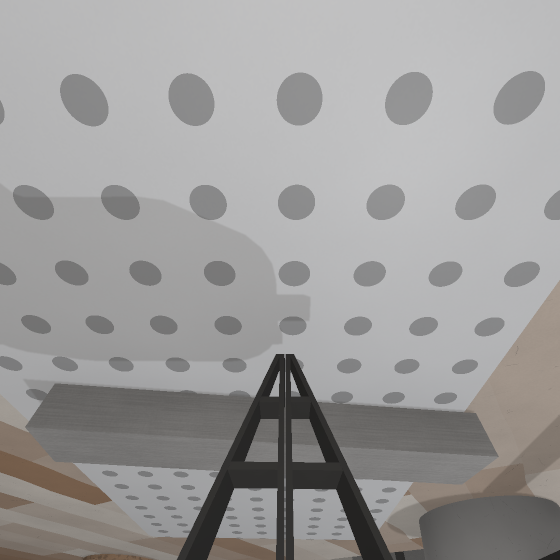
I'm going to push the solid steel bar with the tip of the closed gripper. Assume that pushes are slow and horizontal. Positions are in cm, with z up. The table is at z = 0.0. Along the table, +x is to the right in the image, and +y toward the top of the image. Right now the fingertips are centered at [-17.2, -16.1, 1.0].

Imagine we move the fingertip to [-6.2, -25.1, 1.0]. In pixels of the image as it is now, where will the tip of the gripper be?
[474, 460]

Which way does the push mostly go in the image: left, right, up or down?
right

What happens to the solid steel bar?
It slides, and turns clockwise by about 15° (seen from above).
